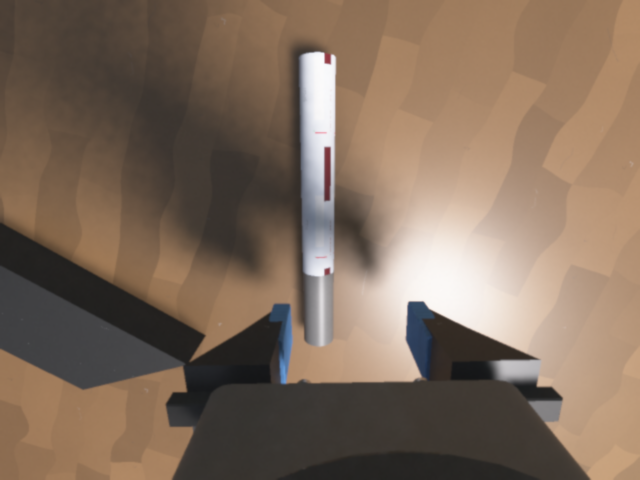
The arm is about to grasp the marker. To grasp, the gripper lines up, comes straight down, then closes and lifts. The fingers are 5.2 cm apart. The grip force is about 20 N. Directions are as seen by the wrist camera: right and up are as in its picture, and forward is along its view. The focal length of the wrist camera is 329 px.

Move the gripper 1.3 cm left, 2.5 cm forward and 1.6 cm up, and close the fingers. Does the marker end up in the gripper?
Yes.
